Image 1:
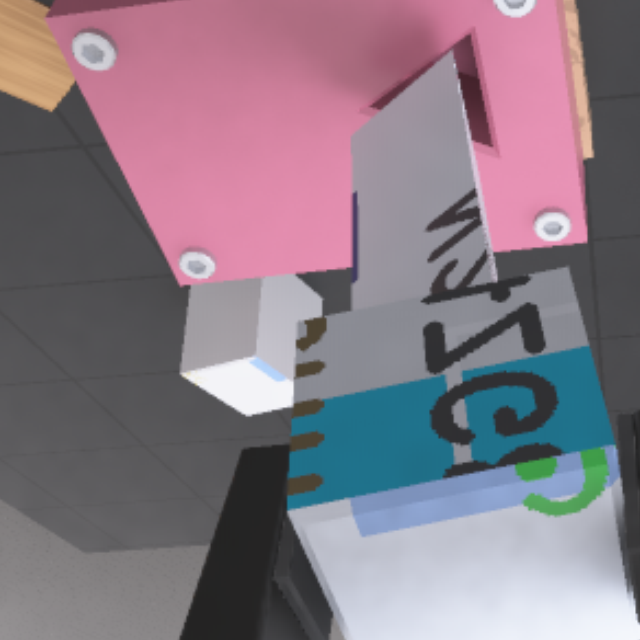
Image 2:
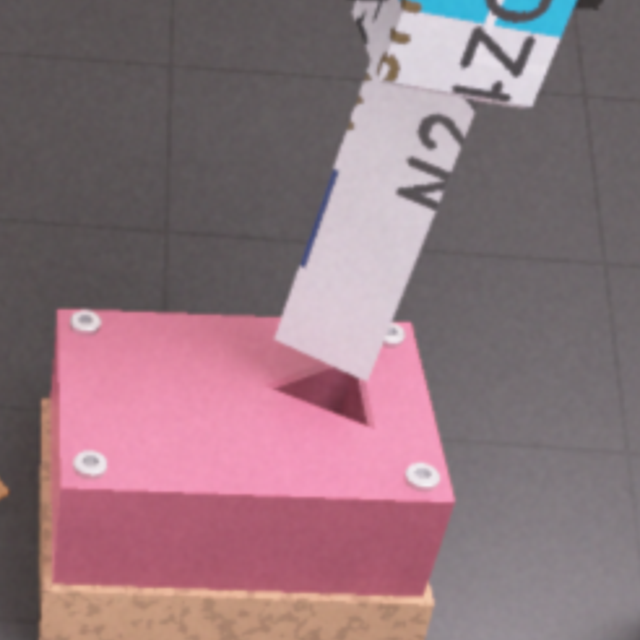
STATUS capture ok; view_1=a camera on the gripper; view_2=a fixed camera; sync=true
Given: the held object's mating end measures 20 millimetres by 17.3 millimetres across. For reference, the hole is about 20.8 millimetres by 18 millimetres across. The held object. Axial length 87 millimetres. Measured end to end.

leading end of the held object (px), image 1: (427, 120)
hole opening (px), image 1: (443, 100)
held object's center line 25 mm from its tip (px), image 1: (438, 210)
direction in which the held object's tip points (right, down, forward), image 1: [-0.13, -0.64, 0.76]
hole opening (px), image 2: (332, 387)
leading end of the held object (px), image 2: (330, 347)
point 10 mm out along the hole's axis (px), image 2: (341, 348)
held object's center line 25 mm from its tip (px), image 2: (372, 238)
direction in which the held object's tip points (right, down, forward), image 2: [-0.18, 0.74, 0.65]
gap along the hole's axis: 0.0082 m
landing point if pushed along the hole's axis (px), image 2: (323, 379)
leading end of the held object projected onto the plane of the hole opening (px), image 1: (431, 88)

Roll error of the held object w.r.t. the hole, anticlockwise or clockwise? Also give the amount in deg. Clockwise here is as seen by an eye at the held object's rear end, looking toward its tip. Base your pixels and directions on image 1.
0.5° anticlockwise

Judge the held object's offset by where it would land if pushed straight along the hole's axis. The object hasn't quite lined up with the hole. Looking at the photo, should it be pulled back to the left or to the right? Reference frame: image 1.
It should be pulled back to the right.

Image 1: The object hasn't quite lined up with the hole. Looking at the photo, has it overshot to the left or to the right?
It has overshot to the left.

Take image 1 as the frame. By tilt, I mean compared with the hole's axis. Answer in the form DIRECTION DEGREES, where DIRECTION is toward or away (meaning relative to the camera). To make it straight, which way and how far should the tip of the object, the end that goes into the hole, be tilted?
toward 7.6

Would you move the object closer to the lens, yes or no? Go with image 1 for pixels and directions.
No

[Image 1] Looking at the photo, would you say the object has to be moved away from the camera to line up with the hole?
Yes

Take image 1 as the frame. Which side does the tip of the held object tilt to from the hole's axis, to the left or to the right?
left

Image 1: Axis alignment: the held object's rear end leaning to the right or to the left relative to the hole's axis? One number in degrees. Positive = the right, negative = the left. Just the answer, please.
6.2

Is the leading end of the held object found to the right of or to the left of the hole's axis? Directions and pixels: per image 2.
left

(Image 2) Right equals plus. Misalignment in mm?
-2.1 mm
